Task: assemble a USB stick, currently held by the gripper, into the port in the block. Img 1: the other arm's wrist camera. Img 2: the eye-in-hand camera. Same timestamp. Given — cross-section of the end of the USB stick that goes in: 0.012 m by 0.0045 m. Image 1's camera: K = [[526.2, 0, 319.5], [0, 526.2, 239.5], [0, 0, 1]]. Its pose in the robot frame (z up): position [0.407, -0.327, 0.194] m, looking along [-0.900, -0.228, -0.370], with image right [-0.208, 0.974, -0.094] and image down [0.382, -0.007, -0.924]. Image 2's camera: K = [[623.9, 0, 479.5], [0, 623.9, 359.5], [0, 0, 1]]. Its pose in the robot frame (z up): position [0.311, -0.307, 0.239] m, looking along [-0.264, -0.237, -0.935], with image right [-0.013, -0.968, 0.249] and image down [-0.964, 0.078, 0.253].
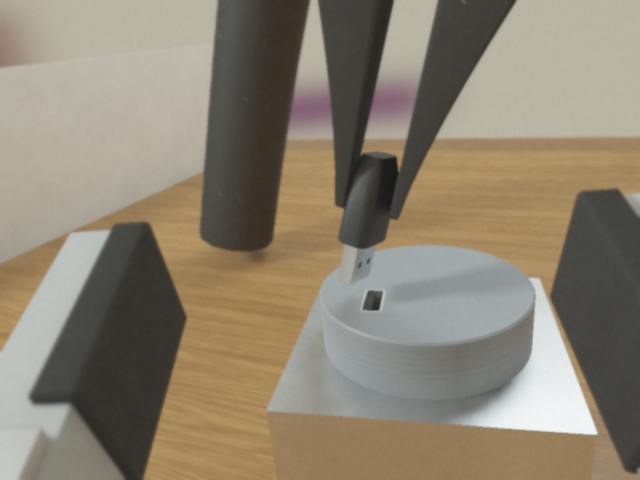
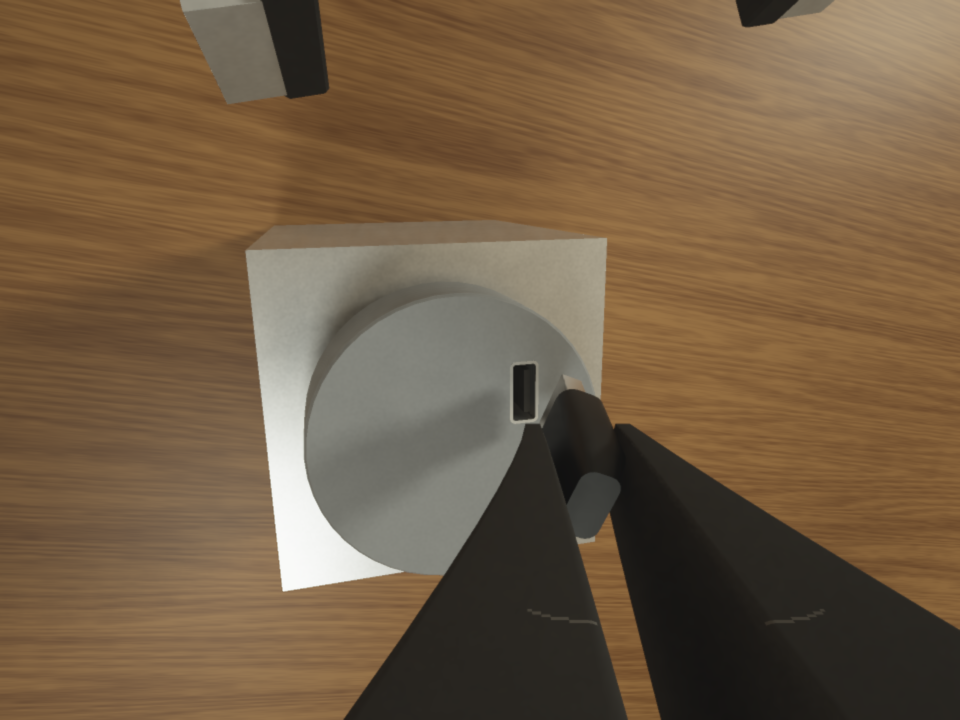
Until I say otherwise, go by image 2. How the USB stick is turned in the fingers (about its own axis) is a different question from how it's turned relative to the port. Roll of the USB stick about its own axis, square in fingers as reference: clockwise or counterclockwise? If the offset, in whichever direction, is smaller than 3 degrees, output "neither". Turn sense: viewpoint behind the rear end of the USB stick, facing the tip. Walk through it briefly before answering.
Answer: Across its tip, its midline runs from (549, 398) to (569, 405)
Square in the fingers, that would run from (549, 402) to (570, 402)
So it's rolled about 21° clockwise
Final answer: clockwise

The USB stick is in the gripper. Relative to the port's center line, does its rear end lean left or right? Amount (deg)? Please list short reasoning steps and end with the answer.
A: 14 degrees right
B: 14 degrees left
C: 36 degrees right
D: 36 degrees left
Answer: Tip at (559, 402)
30 mm back along its center line: (582, 480)
If it were straight, that would be at (628, 460)
The difference has a component of 42.5 px left
At about 5.72 px/mm, that's 42.5 / 5.72 = 7.4 mm
Its rear end leans asin(7.4 / 30) = 14° that way, so its tip points right
Final answer: B

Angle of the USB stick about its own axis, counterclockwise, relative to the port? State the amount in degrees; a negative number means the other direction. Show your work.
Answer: Across its tip, its midline runs from (549, 398) to (569, 405)
Matched to the port, that would run from (549, 402) to (570, 402)
So it's rolled about 21° clockwise
Final answer: -21

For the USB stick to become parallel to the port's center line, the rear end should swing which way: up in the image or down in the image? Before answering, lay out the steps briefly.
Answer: Tip at (559, 402)
30 mm back along its center line: (582, 480)
If it were straight, that would be at (628, 460)
The difference has a component of 17.8 px down in the image
At about 5.69 px/mm, that's 17.8 / 5.69 = 3.1 mm
Its rear end leans asin(3.1 / 30) = 6° that way, so its tip points up in the image
Final answer: up
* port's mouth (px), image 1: (373, 300)
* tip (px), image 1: (353, 278)
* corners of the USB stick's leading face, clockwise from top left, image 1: (337, 280), (356, 270), (369, 275), (350, 286)
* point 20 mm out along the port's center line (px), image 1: (369, 238)
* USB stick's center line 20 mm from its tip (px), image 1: (367, 214)
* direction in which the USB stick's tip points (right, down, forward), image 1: [-0.17, 0.93, 0.32]
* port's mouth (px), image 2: (524, 392)
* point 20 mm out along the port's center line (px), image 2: (558, 425)
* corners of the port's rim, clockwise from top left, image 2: (512, 365), (535, 363), (535, 418), (512, 421)
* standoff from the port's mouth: 7.2 mm
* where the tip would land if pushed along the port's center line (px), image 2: (547, 391)
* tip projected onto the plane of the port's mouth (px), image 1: (355, 299)
